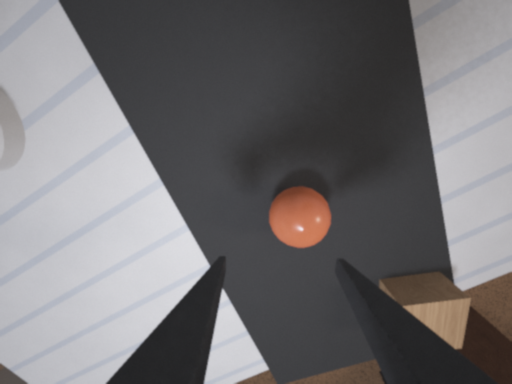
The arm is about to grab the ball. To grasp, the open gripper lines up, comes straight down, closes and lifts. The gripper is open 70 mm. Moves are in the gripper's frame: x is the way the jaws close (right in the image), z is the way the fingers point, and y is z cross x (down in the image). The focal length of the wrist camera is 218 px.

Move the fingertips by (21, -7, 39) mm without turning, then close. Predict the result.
It slips out of the fingers as they lift.

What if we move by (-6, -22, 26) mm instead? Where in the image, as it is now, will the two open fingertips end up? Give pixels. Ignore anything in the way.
(221, 214) and (319, 216)

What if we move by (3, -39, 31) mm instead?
(234, 189) and (332, 191)

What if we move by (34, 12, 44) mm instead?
(273, 243) and (355, 245)

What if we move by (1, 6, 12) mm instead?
(230, 259) and (330, 261)
